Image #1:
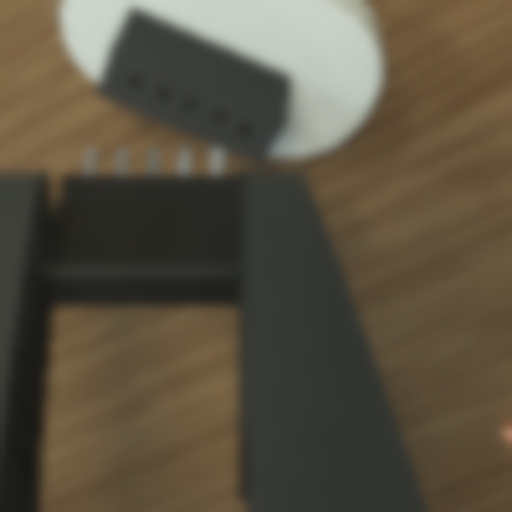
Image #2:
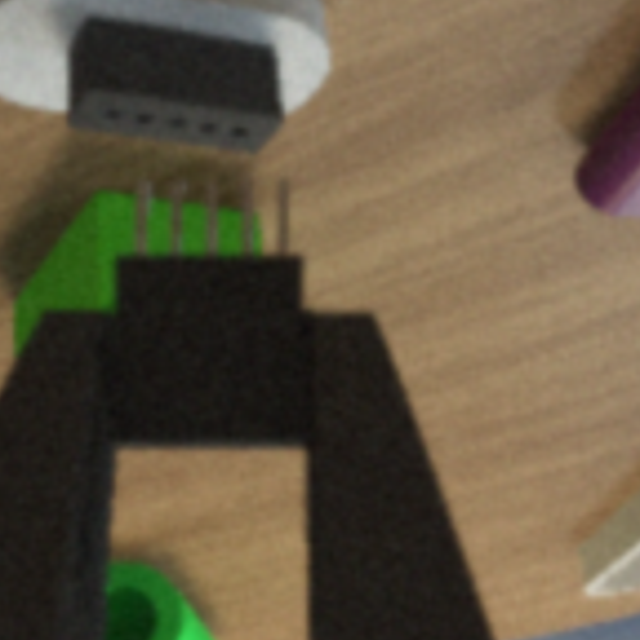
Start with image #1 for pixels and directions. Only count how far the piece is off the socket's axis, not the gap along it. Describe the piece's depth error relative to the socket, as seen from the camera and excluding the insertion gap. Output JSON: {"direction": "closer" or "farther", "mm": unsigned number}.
{"direction": "farther", "mm": 1.6}
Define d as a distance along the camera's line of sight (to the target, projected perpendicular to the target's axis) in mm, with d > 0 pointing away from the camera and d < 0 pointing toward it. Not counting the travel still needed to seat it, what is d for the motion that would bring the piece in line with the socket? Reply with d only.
-1.6
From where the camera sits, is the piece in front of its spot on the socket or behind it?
behind
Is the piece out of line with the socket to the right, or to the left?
left
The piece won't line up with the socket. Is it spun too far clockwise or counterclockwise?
It's spun 25° too far counterclockwise.
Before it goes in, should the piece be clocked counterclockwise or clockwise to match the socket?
clockwise
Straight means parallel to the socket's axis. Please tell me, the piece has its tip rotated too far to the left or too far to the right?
Too far to the left.
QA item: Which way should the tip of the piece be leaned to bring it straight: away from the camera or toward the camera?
The tip should be leaned 8° toward the camera.
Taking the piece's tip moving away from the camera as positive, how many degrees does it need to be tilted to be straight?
-8°
